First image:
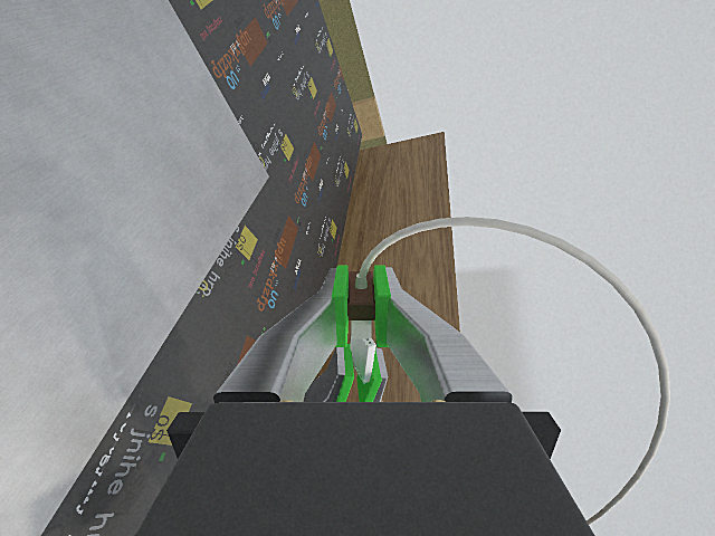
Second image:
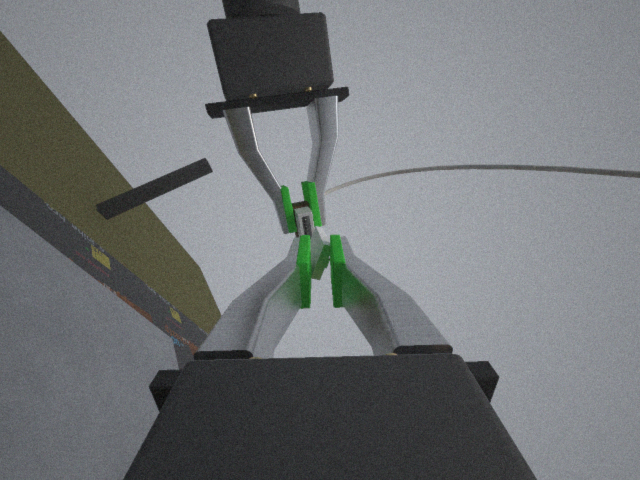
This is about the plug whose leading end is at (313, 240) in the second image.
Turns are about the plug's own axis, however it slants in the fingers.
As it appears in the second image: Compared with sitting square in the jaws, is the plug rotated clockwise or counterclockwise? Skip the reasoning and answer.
clockwise
